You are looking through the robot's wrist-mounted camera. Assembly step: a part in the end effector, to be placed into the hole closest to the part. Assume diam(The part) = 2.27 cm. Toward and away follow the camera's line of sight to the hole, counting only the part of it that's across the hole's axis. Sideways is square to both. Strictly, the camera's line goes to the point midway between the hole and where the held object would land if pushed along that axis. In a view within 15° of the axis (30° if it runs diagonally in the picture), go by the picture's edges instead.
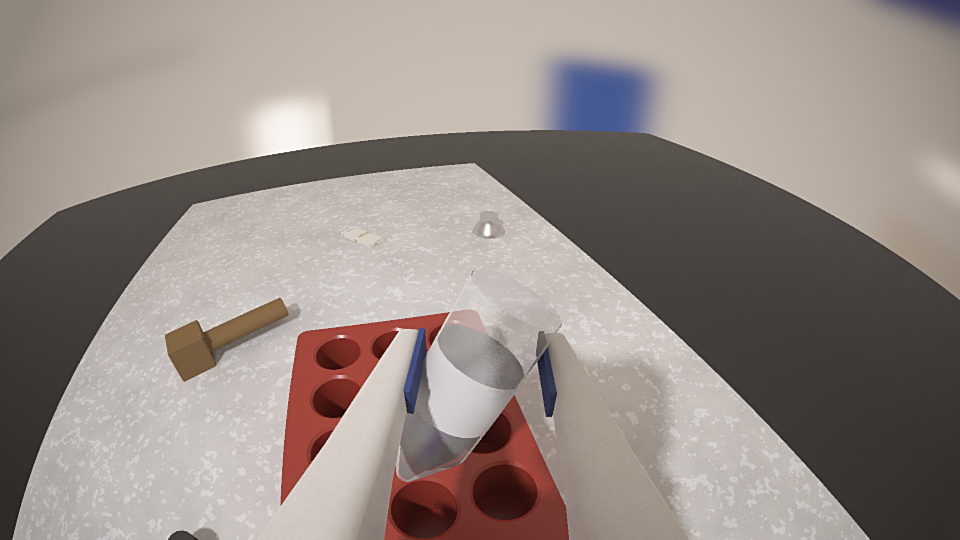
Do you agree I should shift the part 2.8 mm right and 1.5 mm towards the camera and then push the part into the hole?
No. Tilt the part's rear end 29 deg left, pivoting on its bottom. Then make that move, and push it straight in.
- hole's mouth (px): (423, 507)
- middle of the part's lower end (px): (405, 474)
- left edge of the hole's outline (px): (390, 514)
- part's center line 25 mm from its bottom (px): (438, 423)
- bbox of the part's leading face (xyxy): [396, 466, 413, 481]
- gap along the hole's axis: 24.5 mm
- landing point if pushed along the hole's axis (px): (414, 505)
